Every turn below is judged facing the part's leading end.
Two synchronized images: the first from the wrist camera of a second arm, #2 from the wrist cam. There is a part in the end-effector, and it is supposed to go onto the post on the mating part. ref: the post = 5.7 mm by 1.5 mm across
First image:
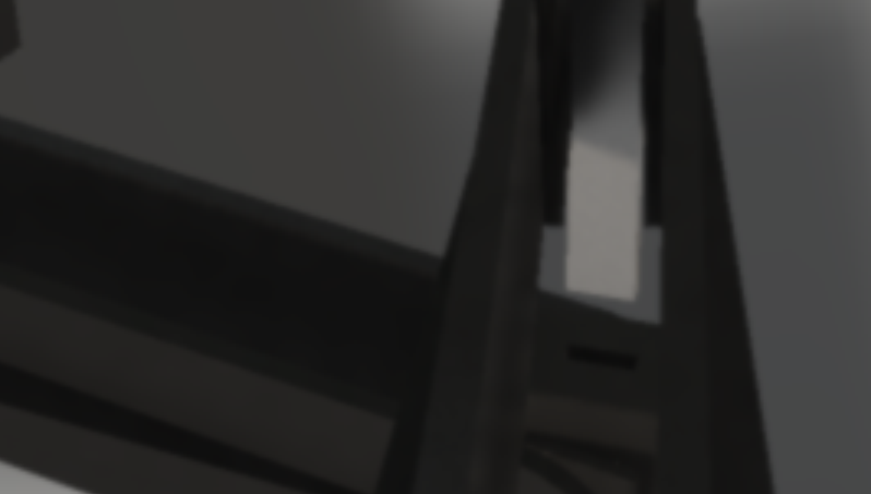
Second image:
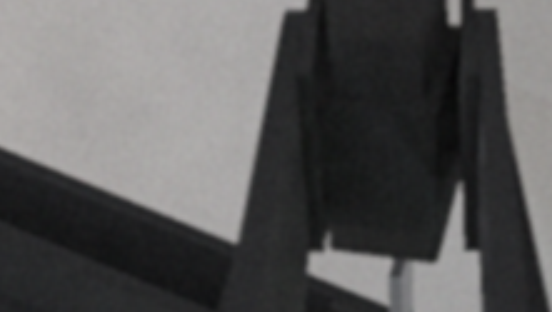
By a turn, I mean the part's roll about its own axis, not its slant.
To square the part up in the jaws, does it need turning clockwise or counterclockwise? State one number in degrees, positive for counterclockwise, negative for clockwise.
-11
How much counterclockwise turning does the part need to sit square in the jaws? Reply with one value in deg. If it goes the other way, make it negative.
-11
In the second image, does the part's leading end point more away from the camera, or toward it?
away
